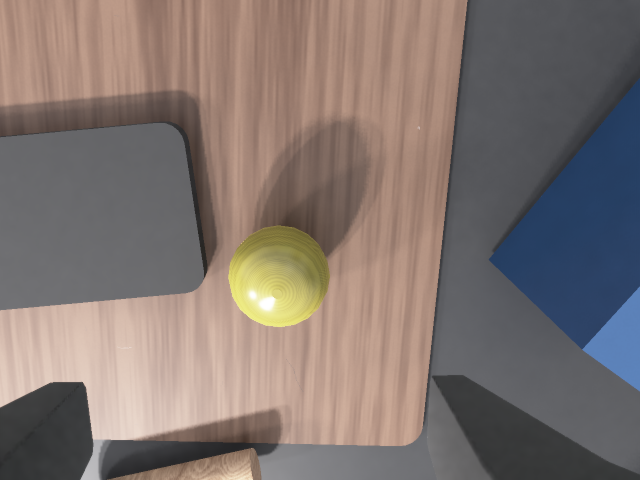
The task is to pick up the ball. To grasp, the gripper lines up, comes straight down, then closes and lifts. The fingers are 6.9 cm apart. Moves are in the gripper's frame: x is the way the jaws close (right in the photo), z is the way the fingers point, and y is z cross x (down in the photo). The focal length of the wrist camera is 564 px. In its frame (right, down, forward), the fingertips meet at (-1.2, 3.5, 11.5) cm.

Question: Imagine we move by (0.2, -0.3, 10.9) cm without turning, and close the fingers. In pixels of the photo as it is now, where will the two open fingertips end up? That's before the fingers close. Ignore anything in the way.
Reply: (198, 250) and (376, 248)

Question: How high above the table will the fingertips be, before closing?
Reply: 2.2 cm

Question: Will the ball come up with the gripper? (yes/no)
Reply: yes

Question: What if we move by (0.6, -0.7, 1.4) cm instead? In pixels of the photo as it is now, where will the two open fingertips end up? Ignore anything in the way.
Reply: (138, 350) and (445, 345)

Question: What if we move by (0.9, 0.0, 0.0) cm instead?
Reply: (132, 415) and (469, 409)

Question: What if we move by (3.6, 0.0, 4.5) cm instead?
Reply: (278, 323) and (522, 319)

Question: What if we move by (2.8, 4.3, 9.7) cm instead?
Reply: (265, 371) and (441, 368)
